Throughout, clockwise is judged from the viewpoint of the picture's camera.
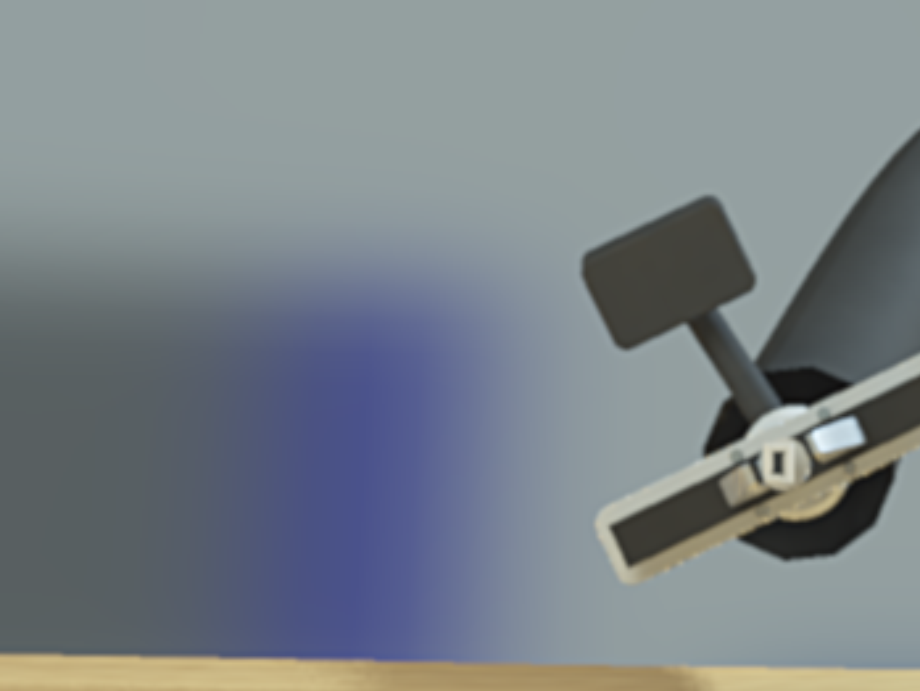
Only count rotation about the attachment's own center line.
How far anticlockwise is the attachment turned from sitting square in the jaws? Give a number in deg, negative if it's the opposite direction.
-27
